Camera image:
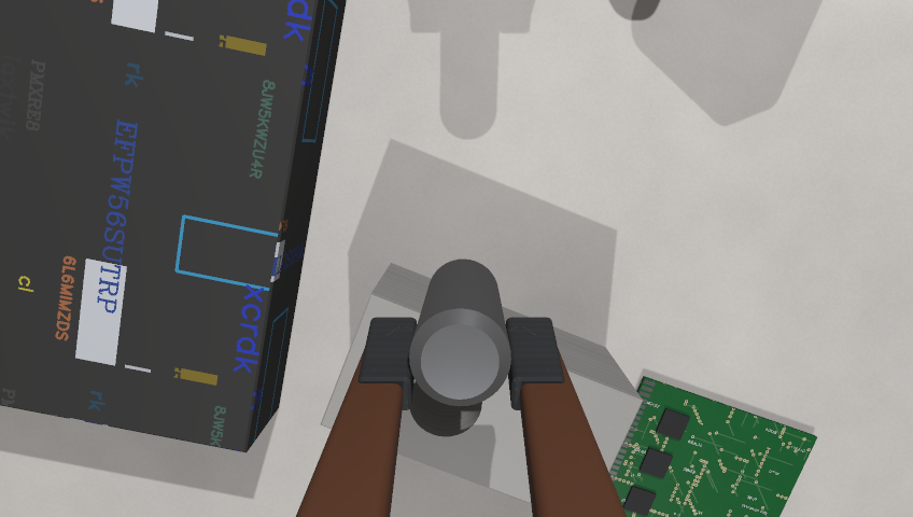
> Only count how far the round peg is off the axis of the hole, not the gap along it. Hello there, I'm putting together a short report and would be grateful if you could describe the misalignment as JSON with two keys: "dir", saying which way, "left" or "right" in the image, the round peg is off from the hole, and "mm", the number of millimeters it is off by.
{"dir": "right", "mm": 3}

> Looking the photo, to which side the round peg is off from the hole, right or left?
Right

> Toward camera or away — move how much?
29 mm away from the camera.

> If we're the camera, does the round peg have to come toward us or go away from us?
away from us

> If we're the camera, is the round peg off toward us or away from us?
toward us
